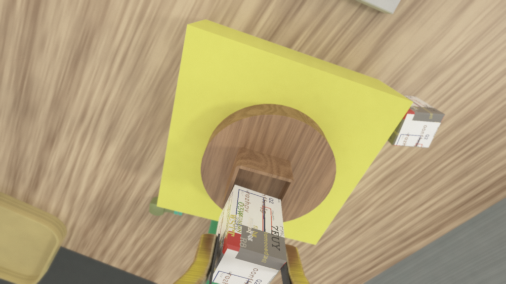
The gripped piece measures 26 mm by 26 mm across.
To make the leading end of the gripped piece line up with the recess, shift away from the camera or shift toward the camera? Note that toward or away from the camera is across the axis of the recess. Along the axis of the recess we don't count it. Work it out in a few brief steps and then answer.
Leading end at [249, 207], recess at [256, 195]
Gap along the axis ≈ 4.5 mm
Pushed straight in, it lands at [249, 202]
Its miss has a component of 7.2 px away from the camera
Scale that way ≈ 1.33 px/mm
Offset = 7.2 / 1.33 = 5.4 mm
Answer: Toward

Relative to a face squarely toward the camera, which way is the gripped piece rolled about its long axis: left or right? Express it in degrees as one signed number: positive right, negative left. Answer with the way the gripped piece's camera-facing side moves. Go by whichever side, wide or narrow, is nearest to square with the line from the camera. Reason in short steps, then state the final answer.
Across its leading end, its midline runs from [228, 201] to [269, 214]
Square to the camera, that would run from [227, 206] to [270, 208]
So it's rolled about 19° right
Answer: 19

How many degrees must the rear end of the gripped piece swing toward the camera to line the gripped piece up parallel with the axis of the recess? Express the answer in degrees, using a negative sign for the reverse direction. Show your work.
Leading end at [249, 207]
30 mm back along its center line: [246, 256]
If it were straight, that would be at [246, 256]
The difference has a component of 0.0 px away from the camera
At about 1.42 px/mm, that's 0.0 / 1.42 = 0.0 mm
Its rear end leans asin(0.0 / 30) = 0° that way
Answer: 0

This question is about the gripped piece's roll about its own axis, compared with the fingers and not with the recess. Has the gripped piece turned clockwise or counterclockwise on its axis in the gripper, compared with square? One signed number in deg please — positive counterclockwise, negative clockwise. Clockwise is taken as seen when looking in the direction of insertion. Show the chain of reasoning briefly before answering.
Across its leading end, its midline runs from [228, 201] to [269, 214]
Square in the fingers, that would run from [227, 204] to [270, 210]
So it's rolled about 12° clockwise
Answer: -12

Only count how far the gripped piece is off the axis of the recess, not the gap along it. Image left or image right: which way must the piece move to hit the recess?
Image right

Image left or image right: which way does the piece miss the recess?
Image left

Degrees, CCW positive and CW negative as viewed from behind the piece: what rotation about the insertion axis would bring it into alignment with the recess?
4°

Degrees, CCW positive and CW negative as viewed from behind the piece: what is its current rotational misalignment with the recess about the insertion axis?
-4°
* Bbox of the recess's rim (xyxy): [225, 168, 291, 218]
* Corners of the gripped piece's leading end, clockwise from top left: [236, 185], [278, 199], [260, 227], [221, 215]
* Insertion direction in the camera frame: [0.03, -0.49, 0.87]
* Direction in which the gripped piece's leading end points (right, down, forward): [0.03, -0.49, 0.87]
